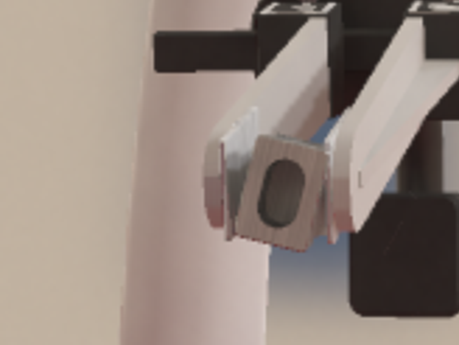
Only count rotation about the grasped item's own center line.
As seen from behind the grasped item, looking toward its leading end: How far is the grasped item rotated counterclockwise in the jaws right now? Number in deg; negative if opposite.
13
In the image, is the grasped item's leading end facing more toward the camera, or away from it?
Toward
